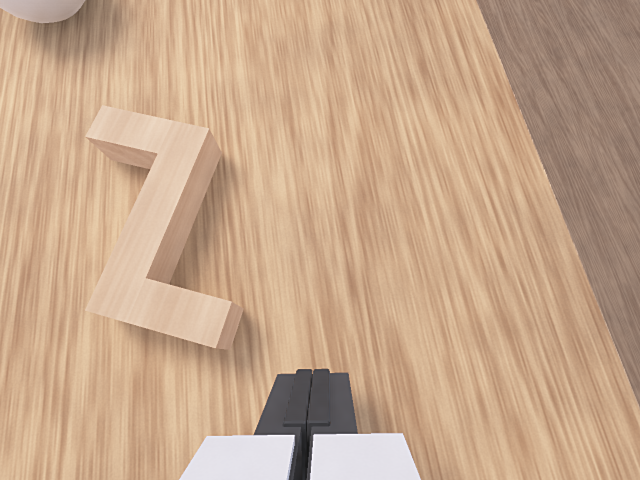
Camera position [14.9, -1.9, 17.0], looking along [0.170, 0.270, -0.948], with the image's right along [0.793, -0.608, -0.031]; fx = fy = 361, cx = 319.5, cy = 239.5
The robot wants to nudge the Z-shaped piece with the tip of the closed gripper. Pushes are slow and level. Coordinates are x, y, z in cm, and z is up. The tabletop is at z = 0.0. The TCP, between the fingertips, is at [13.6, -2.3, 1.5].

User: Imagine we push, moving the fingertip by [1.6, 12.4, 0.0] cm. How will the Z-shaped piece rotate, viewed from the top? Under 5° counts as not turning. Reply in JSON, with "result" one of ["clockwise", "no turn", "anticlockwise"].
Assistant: {"result": "anticlockwise"}
